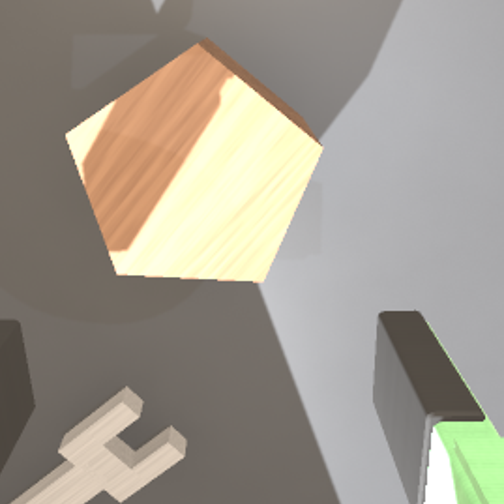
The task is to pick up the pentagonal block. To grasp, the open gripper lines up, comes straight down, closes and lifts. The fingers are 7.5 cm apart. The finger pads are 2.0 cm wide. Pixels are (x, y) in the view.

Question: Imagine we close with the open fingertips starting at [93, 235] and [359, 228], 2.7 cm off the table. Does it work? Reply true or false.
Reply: true
